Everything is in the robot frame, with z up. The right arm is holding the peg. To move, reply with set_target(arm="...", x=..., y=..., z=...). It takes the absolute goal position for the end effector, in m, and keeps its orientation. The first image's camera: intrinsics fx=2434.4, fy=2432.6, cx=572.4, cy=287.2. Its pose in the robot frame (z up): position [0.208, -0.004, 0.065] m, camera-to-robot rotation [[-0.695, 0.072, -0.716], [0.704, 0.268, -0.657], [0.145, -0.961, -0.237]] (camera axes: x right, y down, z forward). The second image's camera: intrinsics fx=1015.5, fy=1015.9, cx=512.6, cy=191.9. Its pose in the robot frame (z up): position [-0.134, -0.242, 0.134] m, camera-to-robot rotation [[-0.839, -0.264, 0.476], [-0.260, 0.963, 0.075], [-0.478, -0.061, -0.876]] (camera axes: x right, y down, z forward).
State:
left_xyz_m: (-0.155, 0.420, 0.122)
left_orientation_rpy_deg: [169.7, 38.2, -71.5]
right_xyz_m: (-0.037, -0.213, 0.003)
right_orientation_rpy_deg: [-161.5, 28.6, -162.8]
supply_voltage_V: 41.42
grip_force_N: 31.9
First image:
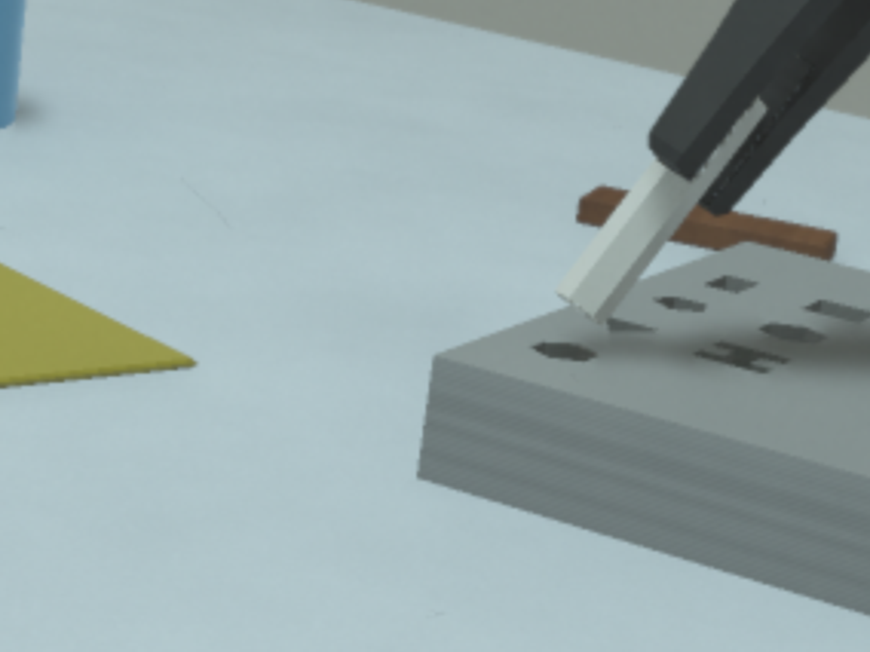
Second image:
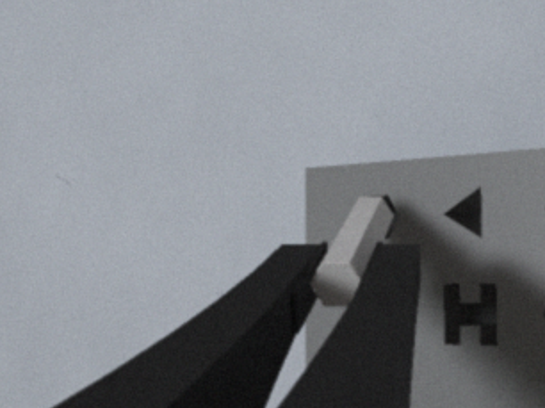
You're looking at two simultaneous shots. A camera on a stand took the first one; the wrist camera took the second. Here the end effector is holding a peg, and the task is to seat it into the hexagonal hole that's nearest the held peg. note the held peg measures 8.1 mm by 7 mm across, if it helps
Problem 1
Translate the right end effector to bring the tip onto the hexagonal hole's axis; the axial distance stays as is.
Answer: set_target(arm="right", x=-0.035, y=-0.212, z=0.003)
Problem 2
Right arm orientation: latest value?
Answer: [-161.5, 28.6, -162.8]
